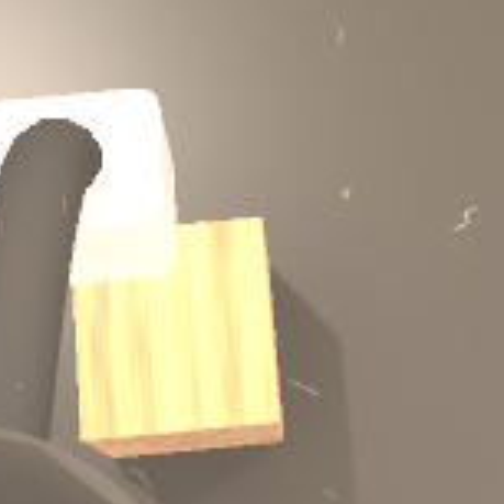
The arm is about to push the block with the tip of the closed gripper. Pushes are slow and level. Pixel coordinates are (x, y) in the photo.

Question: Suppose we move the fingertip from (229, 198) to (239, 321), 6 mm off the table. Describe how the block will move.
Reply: It slides, and turns clockwise by about 15° (seen from above).

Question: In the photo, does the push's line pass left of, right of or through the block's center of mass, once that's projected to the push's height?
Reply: Right of it

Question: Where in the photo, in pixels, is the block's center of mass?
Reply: (183, 343)
